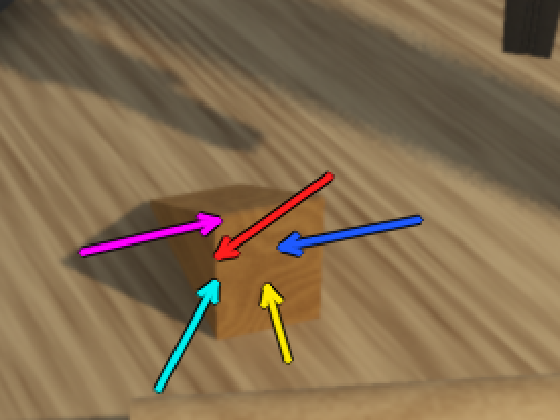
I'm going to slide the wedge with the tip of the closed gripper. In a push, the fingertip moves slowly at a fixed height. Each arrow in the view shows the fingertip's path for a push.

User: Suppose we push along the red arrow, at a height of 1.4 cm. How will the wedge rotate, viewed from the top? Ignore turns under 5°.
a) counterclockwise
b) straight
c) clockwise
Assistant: a
